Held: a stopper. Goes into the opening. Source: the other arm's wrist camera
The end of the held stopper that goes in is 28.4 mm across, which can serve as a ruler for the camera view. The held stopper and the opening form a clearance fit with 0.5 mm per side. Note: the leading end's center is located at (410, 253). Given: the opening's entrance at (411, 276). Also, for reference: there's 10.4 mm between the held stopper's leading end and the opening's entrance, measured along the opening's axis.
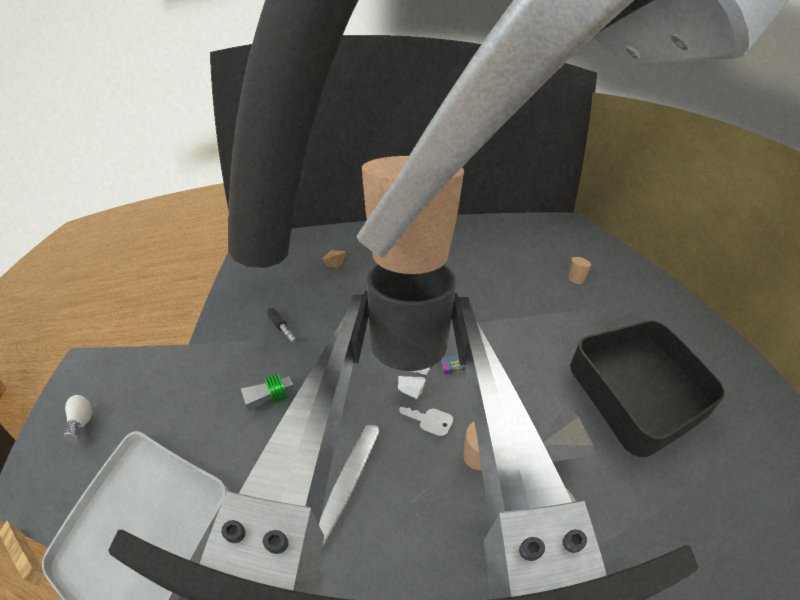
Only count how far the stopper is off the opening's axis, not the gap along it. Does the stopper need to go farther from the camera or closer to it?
Farther from the camera, by 2.0 mm.
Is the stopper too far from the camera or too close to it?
Too close to the camera, by 2.0 mm.
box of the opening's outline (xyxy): [370, 256, 452, 301]
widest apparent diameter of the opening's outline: 82 px
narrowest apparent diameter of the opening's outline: 45 px
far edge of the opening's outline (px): (412, 256)
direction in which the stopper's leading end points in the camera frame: [-0.02, 0.81, 0.59]
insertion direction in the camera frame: [-0.02, 0.81, 0.59]
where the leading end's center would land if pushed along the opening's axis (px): (409, 279)
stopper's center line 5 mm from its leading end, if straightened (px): (410, 240)
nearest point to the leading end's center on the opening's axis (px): (412, 251)
